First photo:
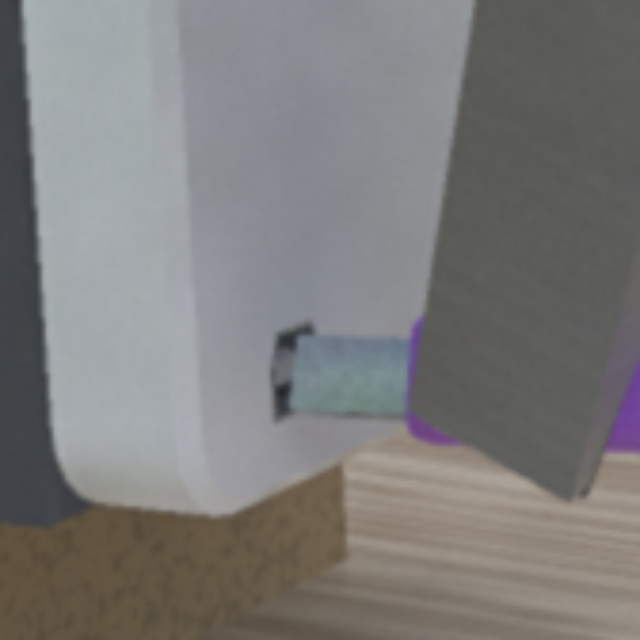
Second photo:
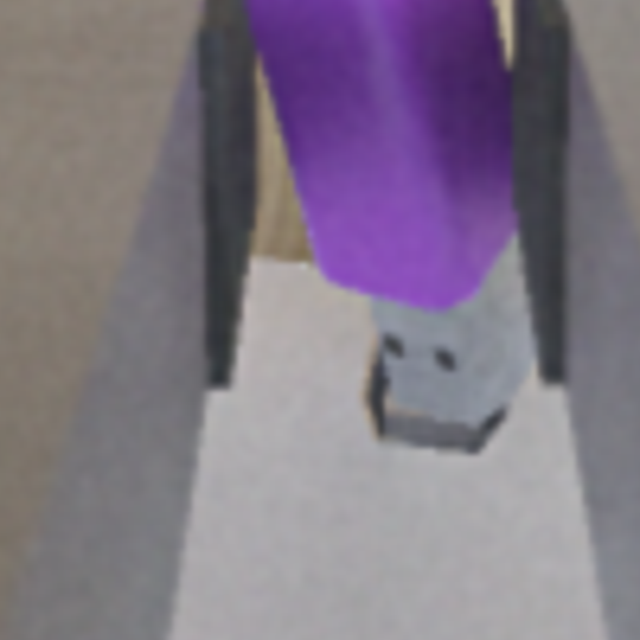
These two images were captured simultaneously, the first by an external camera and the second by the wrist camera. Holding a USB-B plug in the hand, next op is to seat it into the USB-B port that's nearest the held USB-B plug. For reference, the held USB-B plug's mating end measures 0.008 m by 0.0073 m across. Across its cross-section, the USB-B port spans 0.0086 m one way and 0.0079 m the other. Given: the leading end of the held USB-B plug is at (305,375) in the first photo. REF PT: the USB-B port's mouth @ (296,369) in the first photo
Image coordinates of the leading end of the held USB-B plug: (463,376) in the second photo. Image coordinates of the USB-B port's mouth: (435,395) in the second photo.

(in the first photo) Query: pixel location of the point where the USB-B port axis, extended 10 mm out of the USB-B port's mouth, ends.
(386,378)

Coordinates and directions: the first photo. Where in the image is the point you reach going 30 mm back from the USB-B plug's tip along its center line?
(604,387)

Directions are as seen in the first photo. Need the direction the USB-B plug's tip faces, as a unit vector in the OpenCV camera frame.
[-0.97, -0.06, 0.23]

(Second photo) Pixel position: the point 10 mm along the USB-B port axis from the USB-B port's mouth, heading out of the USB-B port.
(436,282)

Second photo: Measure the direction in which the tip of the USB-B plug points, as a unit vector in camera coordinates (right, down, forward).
[0.18, 0.78, 0.60]

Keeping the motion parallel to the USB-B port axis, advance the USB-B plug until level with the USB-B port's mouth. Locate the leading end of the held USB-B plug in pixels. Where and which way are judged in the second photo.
(462,398)

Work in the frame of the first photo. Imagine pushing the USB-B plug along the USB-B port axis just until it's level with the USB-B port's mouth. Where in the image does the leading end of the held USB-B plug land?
(287,373)

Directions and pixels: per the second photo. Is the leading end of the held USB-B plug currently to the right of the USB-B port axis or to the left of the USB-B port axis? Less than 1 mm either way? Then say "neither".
Right

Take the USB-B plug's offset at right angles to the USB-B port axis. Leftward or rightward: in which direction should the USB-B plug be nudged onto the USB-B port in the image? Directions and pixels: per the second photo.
Leftward

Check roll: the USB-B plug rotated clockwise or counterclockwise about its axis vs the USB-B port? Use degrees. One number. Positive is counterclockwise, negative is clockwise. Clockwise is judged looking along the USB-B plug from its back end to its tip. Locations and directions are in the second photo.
-19

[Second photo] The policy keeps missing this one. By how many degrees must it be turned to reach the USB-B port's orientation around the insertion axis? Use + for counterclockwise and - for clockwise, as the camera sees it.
19°

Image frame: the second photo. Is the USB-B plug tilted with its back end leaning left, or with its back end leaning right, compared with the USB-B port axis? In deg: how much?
Left, 10 deg

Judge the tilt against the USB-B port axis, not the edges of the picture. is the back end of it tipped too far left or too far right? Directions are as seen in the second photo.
left

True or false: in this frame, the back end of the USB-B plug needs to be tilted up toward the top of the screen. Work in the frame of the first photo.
False

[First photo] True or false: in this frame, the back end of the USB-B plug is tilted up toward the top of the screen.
True
